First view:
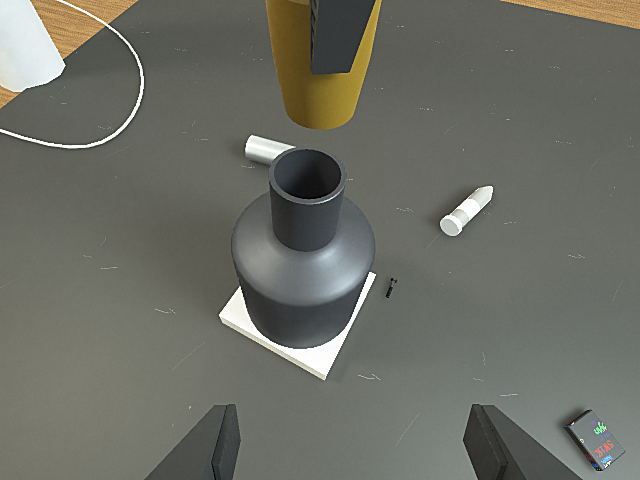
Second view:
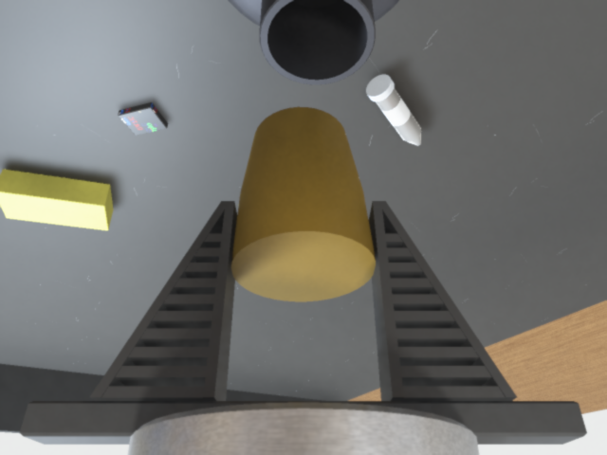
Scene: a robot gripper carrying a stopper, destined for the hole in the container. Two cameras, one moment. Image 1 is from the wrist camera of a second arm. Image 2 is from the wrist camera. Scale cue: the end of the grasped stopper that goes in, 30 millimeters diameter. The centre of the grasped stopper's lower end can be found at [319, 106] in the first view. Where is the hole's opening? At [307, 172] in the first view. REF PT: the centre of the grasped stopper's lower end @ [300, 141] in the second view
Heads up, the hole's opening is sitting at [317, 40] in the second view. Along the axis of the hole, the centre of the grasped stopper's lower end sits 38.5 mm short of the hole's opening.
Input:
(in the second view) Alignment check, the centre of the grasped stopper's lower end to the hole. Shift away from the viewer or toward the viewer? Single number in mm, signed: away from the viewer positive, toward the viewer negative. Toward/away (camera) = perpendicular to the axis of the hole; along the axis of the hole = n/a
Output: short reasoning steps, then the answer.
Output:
The second view: leading end at [300, 141], hole at [317, 40]
The first view: leading end at [319, 106], hole at [307, 172]
Let g be the gap along the axis, d the offset away from the second view's camera, and s the offset to the right in the second view
s ≈ -5.1 mm
In the second view it looks 24.8 mm out along the axis: 0.61 g + 0.79 d + 0.02 s = 24.8
In the first view it looks 2.9 mm across the axis (right is positive): 0.98 d - 0.21 s = 2.9
Solving: g = 38.4 mm, d = 1.9 mm
Final answer: -1.9
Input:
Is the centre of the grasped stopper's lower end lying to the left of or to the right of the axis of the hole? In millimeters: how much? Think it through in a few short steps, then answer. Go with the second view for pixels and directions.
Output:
Leading end at [300, 141], hole at [317, 40]
Gap along the axis ≈ 38.5 mm
Pushed straight in, it lands at [300, 46]
Its miss has a component of 16.6 px to the left
Scale that way ≈ 3.29 px/mm
Offset = 16.6 / 3.29 = 5.0 mm
Final answer: 5.0 mm left
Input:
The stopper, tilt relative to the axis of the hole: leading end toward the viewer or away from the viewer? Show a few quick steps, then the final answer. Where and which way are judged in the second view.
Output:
If it were straight, the stopper would be seen about 48° from end-on
It's seen about 46° from end-on
Its tail end leans 48 - 46 = 2° toward the viewer, so its leading end points away from the viewer
Final answer: Away
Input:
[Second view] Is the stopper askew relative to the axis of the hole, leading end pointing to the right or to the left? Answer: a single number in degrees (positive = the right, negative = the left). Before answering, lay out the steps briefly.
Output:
Leading end at [300, 141]
30 mm back along its center line: [302, 237]
If it were straight, that would be at [299, 239]
The difference has a component of 3.0 px to the right
At about 4.32 px/mm, that's 3.0 / 4.32 = 0.7 mm
Its tail end leans asin(0.7 / 30) = 1° that way, so its leading end points to the left
Final answer: -1
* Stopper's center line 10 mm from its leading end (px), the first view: [320, 80]
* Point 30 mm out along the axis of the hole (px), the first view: [310, 117]
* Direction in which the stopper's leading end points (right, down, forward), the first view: [-0.03, 0.55, 0.83]
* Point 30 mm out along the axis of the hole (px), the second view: [318, 112]
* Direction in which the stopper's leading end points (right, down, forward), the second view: [-0.02, -0.83, 0.56]
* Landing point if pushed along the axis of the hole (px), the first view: [314, 180]
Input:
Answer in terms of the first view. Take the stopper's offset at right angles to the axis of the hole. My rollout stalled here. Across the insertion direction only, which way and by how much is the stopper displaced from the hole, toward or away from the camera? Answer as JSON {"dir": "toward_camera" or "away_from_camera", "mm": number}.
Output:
{"dir": "toward_camera", "mm": 4.5}
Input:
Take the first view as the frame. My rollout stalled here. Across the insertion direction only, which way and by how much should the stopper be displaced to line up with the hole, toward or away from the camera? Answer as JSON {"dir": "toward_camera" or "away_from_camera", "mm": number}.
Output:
{"dir": "away_from_camera", "mm": 4.5}
